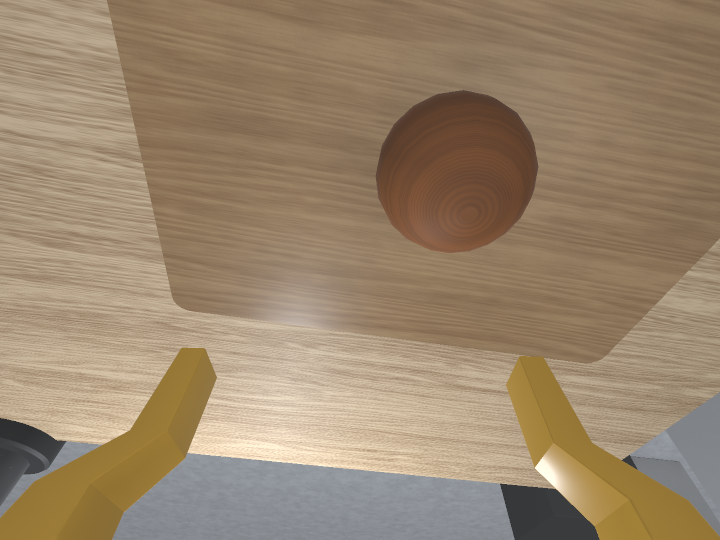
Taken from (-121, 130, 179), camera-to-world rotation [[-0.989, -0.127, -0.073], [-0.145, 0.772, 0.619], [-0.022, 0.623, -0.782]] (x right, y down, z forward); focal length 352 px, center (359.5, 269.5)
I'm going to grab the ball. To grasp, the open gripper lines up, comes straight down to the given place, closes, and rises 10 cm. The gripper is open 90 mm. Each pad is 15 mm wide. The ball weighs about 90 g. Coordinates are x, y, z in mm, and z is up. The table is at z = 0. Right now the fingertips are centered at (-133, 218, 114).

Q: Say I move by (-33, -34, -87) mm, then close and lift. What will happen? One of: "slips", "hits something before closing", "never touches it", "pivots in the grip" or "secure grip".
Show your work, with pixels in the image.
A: Open fingertips: (349, 160) and (554, 164)
Their height above the table: 27 mm
Way in: clear.
The fingers overlap it by 39 mm from their tips.
Width at the pads: 66 mm
Once gripped, the pads press on it head-on.
Weight: about 90 g
Center of mass: (452, 176), 4 mm horizontally from the middle of where it's gripped
The pads can hold that.
Answer: secure grip
